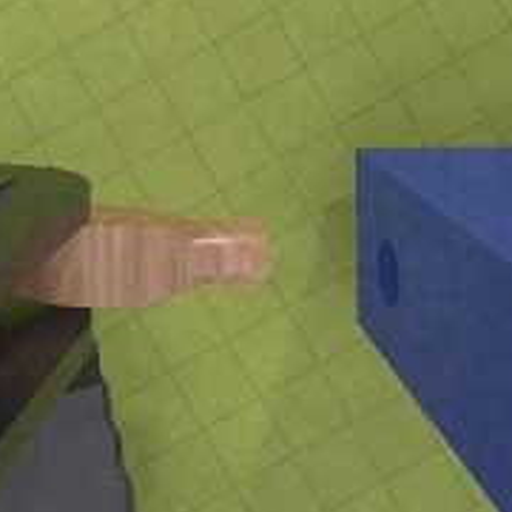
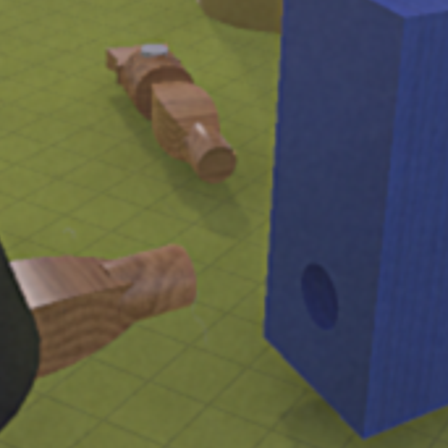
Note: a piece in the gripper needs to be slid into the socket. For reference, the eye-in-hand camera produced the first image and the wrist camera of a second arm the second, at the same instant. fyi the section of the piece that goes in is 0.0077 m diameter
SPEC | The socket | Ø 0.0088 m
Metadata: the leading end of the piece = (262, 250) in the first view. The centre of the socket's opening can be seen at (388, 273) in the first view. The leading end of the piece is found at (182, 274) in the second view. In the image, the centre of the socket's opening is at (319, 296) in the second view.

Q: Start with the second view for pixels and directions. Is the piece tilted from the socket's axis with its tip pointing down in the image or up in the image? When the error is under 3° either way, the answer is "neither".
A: neither
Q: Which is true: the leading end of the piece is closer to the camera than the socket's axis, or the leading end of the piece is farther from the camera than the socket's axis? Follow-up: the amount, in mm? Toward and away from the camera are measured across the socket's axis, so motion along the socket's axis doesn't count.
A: Farther, 0.6 mm
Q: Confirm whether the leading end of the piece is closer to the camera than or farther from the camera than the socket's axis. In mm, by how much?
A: Farther, 0.6 mm
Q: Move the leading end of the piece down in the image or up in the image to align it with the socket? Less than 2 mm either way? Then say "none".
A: Down
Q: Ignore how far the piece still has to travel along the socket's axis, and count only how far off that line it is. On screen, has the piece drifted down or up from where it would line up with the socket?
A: Up
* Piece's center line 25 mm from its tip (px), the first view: (59, 255)
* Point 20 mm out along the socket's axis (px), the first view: (231, 275)
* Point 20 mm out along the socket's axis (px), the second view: (177, 341)
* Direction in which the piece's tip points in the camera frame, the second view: [0.79, -0.14, 0.59]
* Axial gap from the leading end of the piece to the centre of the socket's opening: 17.1 mm
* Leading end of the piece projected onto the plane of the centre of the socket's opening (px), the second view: (302, 241)
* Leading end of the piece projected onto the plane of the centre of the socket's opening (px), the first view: (401, 248)
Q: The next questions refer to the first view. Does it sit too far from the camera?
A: No.
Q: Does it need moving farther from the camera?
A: Yes.
